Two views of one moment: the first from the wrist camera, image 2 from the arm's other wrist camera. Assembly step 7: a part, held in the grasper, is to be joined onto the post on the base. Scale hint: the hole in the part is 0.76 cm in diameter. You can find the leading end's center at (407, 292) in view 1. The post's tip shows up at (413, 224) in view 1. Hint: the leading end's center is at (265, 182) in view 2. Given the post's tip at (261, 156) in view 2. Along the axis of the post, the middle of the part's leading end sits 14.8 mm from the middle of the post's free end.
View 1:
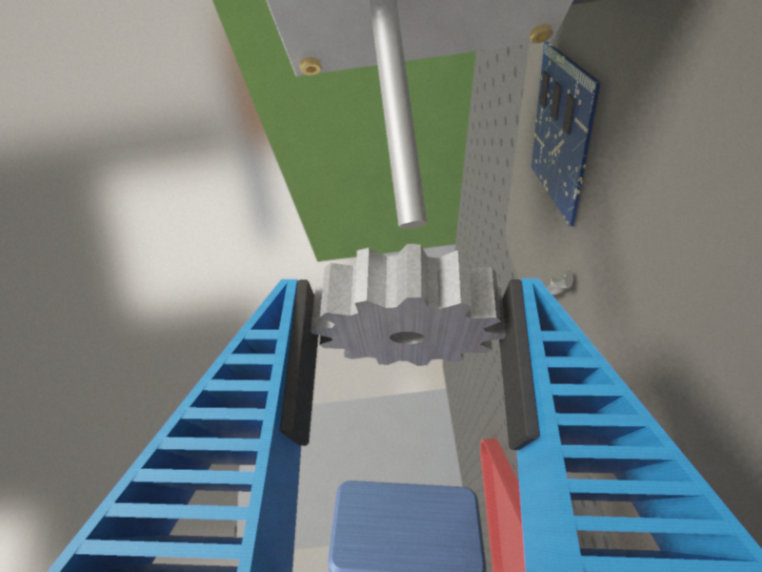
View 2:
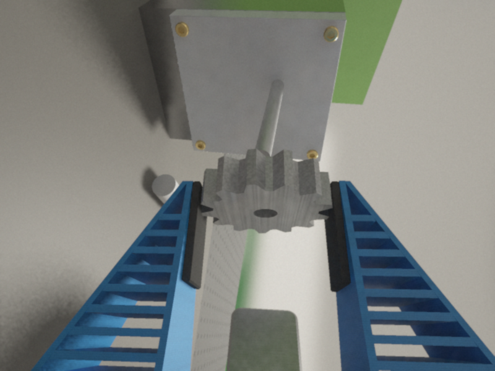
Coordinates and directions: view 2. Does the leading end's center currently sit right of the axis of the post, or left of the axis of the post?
right
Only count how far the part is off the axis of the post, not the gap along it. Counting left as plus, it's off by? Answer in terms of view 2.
-3.0 mm
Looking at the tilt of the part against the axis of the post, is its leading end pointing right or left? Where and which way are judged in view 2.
left
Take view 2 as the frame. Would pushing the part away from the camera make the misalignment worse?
No
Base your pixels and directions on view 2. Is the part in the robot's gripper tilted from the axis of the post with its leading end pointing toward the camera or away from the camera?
toward
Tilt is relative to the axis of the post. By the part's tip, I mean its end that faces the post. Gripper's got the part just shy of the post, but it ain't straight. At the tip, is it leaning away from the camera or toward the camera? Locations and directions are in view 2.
Toward
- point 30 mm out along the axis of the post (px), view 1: (431, 359)
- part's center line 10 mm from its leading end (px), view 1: (407, 334)
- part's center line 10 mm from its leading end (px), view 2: (265, 211)
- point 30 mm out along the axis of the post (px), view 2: (248, 219)
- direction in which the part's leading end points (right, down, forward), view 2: [0.03, -0.89, 0.45]
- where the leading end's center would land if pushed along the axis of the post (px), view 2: (270, 155)
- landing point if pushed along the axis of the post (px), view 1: (398, 227)
